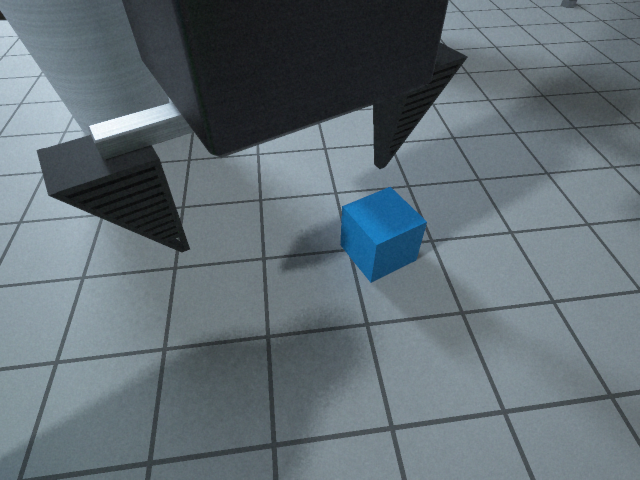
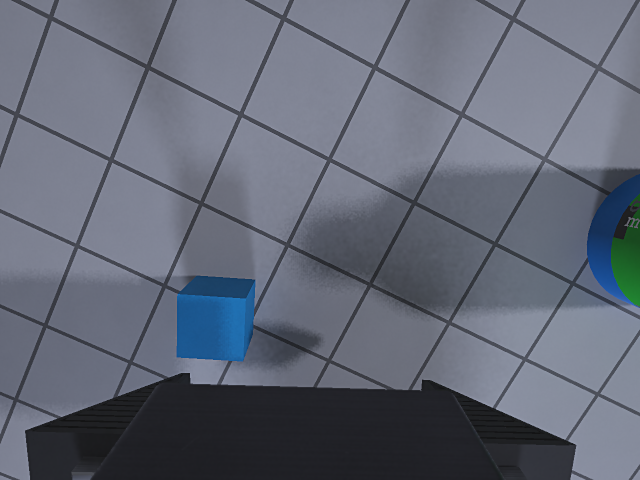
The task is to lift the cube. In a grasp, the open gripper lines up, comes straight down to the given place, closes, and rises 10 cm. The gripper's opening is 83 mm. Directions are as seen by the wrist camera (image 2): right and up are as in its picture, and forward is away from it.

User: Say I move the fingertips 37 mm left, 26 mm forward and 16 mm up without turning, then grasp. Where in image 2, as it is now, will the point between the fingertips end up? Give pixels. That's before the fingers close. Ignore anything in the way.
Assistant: [222, 321]

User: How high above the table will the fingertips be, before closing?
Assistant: 13 mm

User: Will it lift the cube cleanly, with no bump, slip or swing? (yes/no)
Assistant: yes

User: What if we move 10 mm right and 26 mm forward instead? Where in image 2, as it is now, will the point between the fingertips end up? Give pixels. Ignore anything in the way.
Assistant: [332, 359]

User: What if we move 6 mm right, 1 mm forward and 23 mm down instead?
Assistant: [322, 444]
